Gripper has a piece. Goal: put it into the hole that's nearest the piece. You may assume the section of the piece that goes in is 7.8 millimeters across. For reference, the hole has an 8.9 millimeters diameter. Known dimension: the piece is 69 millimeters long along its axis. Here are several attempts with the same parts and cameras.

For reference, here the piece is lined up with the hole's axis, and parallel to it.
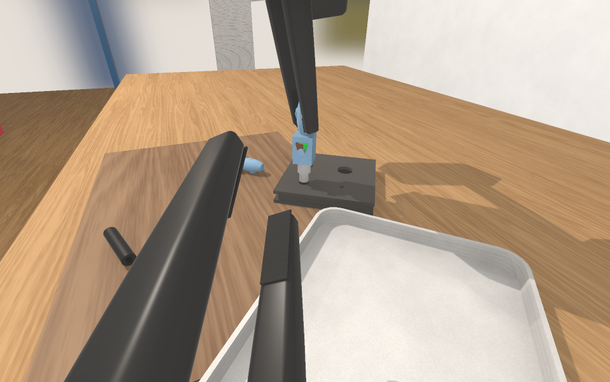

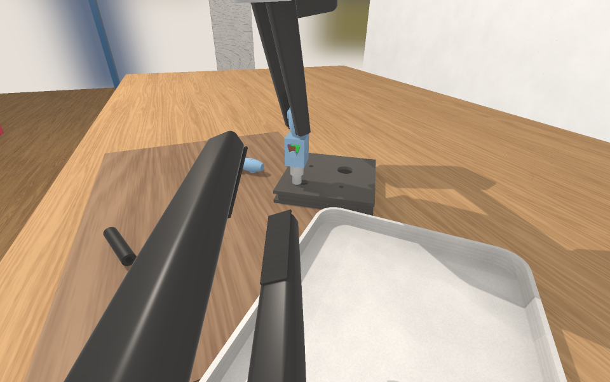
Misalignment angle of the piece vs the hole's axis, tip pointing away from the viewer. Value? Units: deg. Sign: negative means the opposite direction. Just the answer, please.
0
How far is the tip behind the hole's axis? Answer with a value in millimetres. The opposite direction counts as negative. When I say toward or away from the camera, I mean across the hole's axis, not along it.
-2.6
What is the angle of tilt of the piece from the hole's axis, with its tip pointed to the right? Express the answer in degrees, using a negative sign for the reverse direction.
0
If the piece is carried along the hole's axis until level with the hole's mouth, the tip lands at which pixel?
(296, 183)

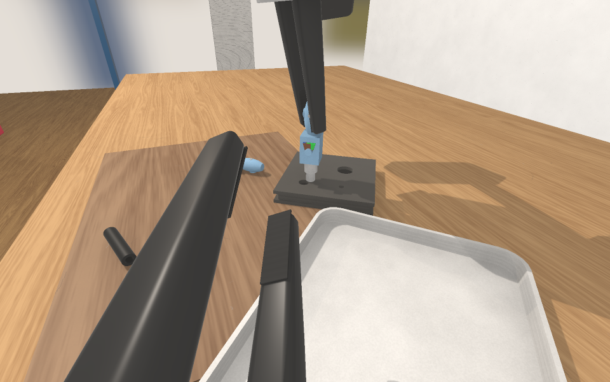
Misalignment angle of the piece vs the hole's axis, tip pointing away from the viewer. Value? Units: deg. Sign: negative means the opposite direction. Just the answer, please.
0
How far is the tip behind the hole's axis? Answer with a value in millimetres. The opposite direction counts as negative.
2.3
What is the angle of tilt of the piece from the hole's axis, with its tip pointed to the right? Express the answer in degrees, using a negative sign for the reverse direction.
0
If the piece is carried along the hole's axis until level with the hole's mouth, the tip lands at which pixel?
(310, 181)

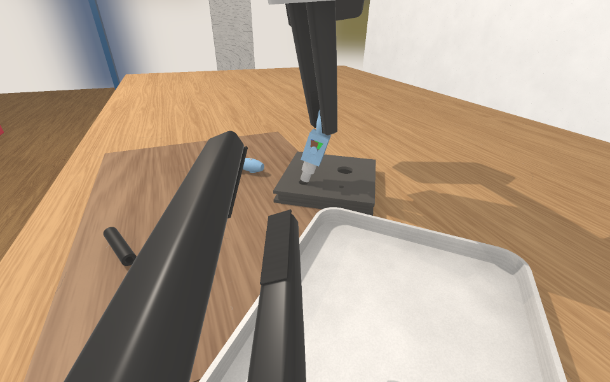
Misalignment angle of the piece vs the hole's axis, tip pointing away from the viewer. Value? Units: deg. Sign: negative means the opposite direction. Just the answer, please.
-5
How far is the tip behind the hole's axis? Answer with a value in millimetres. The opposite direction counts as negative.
-1.3
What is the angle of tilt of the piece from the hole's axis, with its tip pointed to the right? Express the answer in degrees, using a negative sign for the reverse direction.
-17
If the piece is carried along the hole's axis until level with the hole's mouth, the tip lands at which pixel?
(304, 182)
